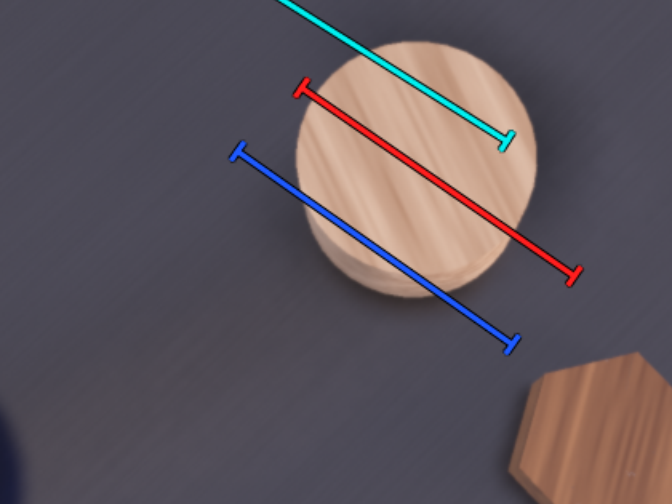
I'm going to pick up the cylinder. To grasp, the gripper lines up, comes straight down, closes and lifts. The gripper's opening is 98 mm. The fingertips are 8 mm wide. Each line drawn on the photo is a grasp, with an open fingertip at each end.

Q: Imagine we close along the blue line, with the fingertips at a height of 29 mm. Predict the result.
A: It slips out as the fingers close.
